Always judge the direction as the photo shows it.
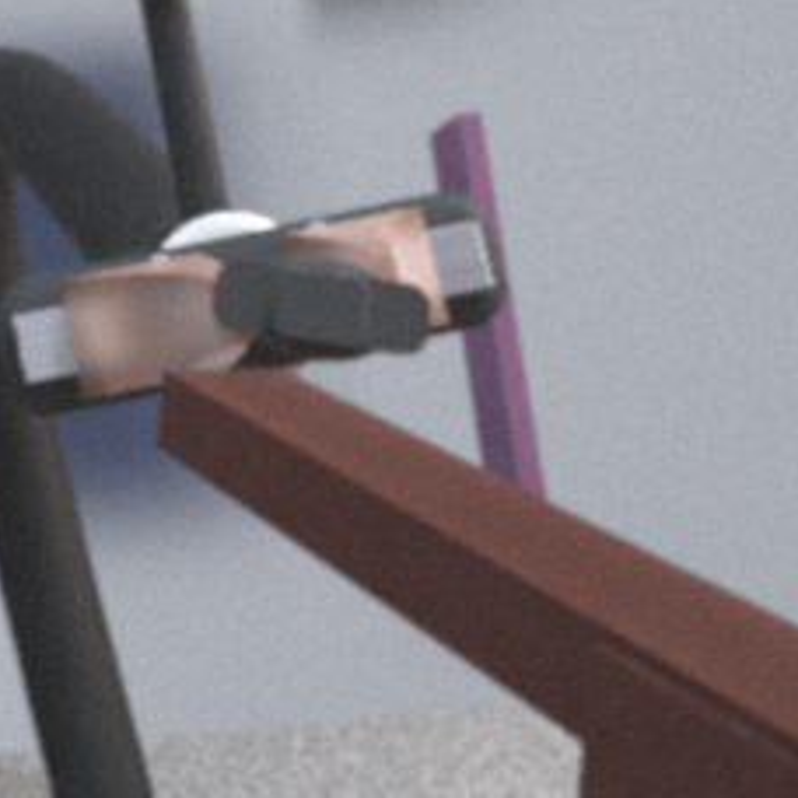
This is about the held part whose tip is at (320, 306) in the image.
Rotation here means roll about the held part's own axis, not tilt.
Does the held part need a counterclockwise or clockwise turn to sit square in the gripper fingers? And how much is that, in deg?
19° counterclockwise
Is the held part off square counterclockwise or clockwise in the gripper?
Clockwise
